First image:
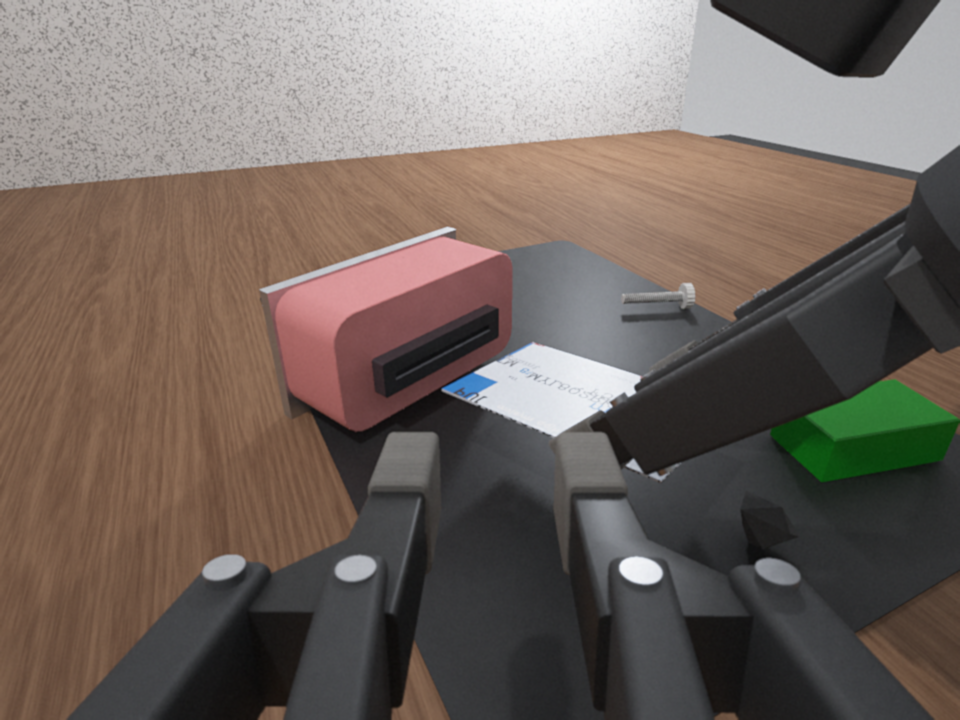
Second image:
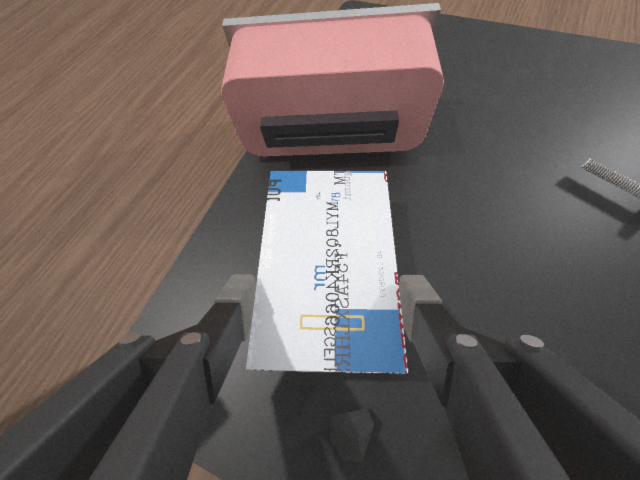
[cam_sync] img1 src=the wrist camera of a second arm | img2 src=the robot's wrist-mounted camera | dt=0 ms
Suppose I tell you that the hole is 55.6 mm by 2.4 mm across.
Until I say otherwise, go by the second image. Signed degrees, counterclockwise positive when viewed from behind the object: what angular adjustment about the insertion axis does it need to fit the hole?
+3
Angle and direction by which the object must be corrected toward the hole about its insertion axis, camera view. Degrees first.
3° counterclockwise
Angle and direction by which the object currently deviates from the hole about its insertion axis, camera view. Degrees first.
3° clockwise
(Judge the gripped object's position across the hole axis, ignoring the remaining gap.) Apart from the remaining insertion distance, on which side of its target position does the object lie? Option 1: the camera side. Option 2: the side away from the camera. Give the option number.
1
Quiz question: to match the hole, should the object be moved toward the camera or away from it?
Away from it
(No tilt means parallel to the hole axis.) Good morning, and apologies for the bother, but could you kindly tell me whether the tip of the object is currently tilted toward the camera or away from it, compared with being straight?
Away
